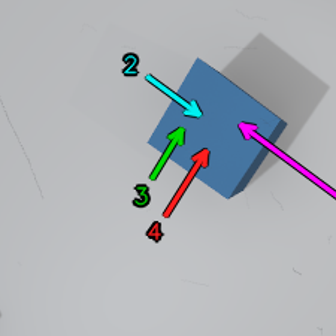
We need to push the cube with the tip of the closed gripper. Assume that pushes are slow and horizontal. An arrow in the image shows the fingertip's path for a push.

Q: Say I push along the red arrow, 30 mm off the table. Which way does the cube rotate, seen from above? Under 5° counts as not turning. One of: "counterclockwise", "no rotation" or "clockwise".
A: no rotation
